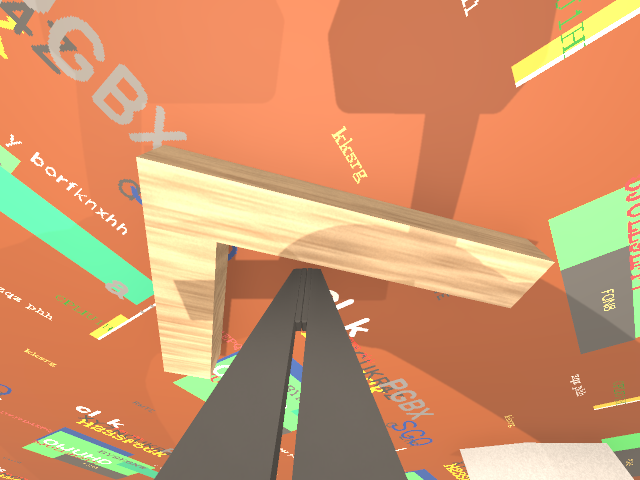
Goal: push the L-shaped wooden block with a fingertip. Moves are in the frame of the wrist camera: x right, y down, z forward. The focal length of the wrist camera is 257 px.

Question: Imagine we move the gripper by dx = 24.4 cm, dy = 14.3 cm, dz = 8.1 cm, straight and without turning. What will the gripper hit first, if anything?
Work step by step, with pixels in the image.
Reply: Path of the gripper's tip: (307, 272) to (633, 446)
Height above the table: 0.6 cm to 0.6 cm
Nothing is in the way.
Answer: Nothing

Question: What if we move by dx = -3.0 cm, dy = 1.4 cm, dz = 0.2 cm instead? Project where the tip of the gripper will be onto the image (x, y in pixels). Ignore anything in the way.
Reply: (240, 303)

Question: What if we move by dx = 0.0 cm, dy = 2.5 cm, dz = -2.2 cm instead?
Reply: (304, 351)

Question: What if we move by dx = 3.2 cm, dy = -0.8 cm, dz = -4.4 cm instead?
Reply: (416, 262)
